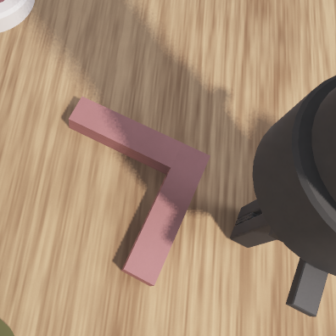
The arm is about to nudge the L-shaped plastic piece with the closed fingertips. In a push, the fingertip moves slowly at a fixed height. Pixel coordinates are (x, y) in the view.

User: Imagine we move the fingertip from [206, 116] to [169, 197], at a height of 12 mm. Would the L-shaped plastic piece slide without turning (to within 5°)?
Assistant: No
